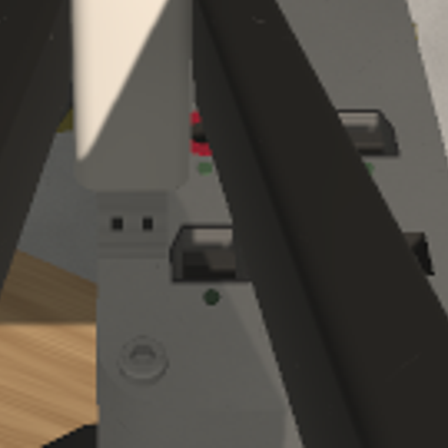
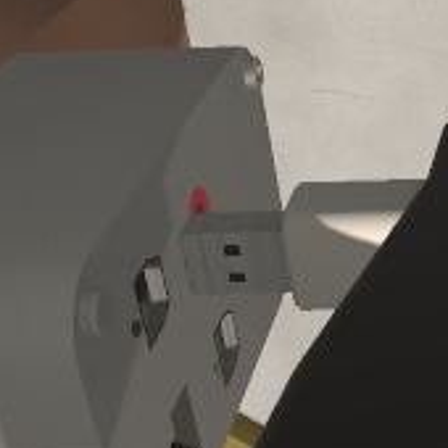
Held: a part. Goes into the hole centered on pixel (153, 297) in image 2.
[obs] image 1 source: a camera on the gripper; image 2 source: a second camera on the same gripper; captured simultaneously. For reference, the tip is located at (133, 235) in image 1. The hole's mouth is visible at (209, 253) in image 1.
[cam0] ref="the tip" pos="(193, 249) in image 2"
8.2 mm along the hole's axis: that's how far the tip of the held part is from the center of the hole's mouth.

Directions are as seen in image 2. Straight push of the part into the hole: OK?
No. Move the part 6 mm down in the image and 9 mm away from the camera. Then guide it straight in.
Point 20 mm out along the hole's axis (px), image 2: (314, 292)
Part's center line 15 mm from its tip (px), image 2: (322, 245)
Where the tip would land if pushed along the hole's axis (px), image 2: (122, 251)
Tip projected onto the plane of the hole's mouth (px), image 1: (133, 285)
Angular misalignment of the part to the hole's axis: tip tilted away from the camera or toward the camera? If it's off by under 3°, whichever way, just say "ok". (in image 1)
ok
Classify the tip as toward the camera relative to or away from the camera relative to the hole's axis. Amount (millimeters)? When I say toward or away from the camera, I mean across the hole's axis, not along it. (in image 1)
5 mm toward
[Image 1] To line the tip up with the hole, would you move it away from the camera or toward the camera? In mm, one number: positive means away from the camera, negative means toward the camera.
5
